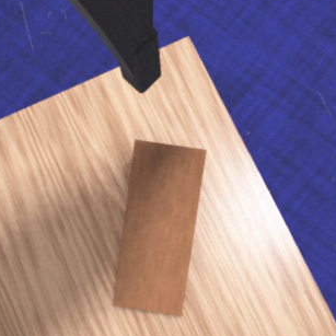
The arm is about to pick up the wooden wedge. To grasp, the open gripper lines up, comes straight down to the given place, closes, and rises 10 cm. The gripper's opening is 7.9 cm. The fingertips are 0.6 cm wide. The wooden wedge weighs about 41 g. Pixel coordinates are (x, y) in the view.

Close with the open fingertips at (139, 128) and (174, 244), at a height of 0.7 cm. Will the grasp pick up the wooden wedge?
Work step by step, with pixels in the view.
Way in: a finger hits the wooden wedge at (179, 242).
Answer: No
